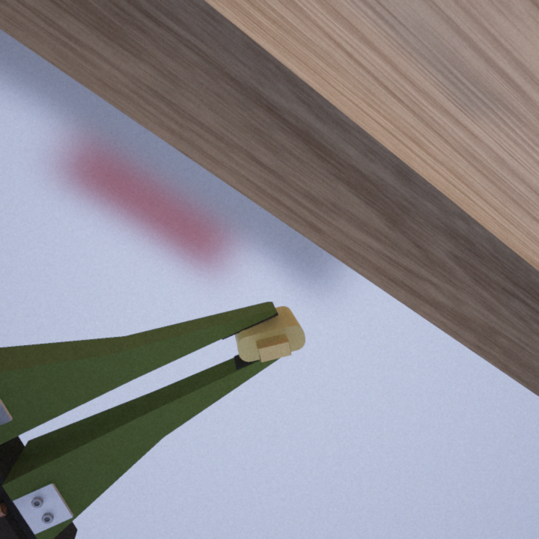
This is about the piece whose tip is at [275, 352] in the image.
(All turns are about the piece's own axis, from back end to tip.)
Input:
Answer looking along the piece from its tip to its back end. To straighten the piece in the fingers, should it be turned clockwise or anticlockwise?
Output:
anticlockwise
